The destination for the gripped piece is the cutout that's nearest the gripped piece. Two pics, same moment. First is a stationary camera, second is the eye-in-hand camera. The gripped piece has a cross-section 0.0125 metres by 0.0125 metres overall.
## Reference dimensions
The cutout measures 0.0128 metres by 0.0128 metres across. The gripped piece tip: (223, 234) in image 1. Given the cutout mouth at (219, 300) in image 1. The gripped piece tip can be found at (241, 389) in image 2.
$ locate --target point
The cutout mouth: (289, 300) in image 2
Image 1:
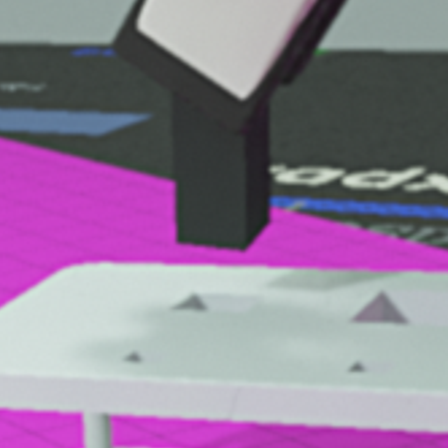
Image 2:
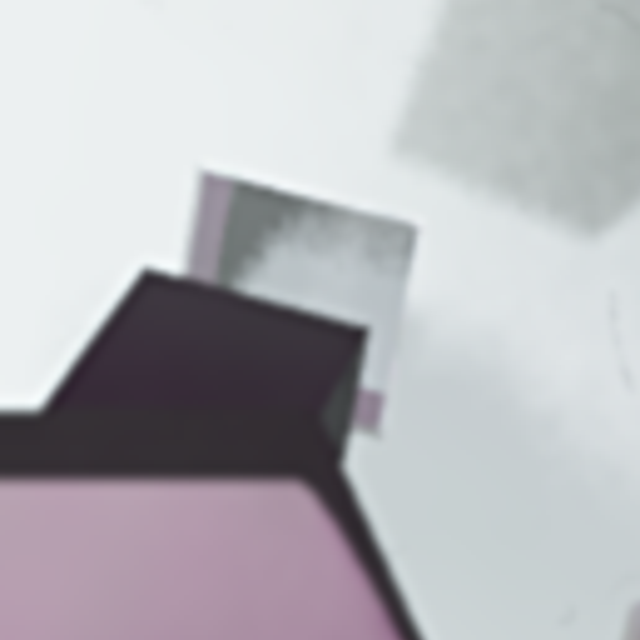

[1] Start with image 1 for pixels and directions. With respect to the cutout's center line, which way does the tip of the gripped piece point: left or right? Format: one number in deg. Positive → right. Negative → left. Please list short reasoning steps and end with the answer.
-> Tip at (223, 234)
10 mm back along its center line: (222, 179)
If it were straight, that would be at (221, 175)
The difference has a component of 0.9 px right
At about 6.06 px/mm, that's 0.9 / 6.06 = 0.1 mm
Its rear end leans asin(0.1 / 10) = 1° that way, so its tip points left
Answer: -1

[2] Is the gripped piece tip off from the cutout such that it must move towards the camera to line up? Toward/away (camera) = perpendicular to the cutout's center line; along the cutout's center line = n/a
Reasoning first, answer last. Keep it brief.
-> Image 1: tip at (223, 234), cutout at (219, 300)
Image 2: tip at (241, 389), cutout at (289, 300)
Let g be the gap along the axis, d the offset away from image 1's camera, and s the offset to the right in image 1
s ≈ 1.1 mm
In image 1 it looks 11.0 mm out along the axis: 0.97 g + 0.24 d = 11.0
In image 2 it looks 2.0 mm across the axis (down is positive): -0.82 d + 0.57 s = 2.0
Solving: g = 11.8 mm, d = -1.7 mm
Answer: No

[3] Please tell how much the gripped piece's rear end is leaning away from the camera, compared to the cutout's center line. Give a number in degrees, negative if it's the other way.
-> -11
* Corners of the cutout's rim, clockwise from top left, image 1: (171, 308), (195, 290), (266, 292), (243, 311)
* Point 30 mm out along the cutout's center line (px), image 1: (212, 125)
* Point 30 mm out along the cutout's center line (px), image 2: (84, 469)
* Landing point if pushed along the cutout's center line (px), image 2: (312, 327)
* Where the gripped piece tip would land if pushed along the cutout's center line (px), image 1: (226, 302)
